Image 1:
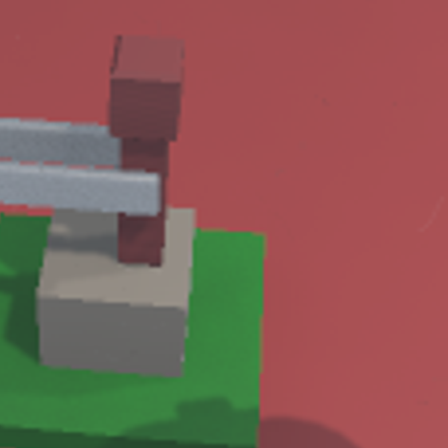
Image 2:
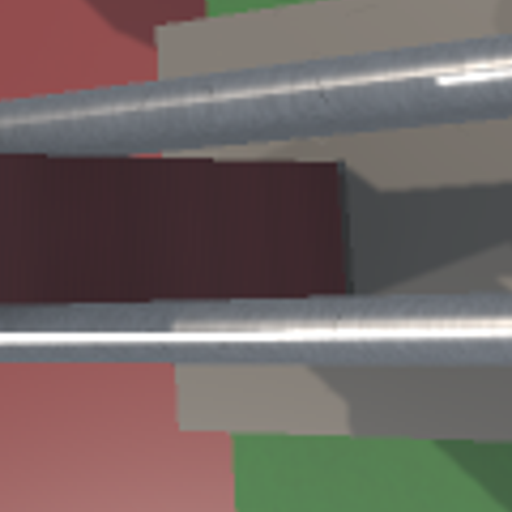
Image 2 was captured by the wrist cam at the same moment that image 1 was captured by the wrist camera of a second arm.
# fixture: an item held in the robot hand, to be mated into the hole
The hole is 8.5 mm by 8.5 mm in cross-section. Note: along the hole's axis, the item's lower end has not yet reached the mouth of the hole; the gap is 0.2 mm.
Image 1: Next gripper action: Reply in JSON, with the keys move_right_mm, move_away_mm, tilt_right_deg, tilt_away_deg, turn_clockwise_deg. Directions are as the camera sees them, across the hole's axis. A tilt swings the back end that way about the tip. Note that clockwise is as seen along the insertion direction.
{"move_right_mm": -0.1, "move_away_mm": 0.0, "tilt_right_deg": 0, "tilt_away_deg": 0, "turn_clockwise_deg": 0}
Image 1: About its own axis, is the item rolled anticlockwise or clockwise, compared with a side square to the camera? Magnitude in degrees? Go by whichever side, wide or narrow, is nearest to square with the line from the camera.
Can't tell exactly from this view: somewhere between 13° clockwise and 17° anticlockwise. A closer look or another angle would help.
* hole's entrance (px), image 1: [141, 249]
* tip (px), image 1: [142, 248]
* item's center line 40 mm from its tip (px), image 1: [146, 86]
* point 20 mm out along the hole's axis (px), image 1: [143, 172]
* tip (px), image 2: [287, 235]
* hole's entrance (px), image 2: [290, 235]
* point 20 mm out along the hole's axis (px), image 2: [36, 233]
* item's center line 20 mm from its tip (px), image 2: [32, 233]
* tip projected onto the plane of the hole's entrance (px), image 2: [289, 235]
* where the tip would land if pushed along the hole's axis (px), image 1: [142, 249]
